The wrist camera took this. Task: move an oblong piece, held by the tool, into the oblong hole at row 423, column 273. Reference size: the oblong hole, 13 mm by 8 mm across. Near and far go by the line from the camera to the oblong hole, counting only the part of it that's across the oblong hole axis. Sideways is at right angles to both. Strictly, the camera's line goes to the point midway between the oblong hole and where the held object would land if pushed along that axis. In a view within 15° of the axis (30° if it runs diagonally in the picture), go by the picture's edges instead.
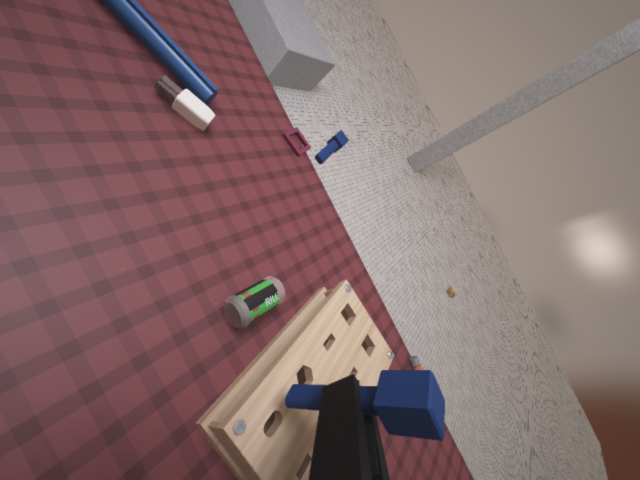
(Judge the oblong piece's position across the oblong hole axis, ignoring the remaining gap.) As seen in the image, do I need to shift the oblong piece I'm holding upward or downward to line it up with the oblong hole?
downward

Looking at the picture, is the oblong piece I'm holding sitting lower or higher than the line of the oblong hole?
higher

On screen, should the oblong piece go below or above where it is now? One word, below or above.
below

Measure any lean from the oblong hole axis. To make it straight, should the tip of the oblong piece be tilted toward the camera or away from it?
The tip should be tilted 12° away from the camera.
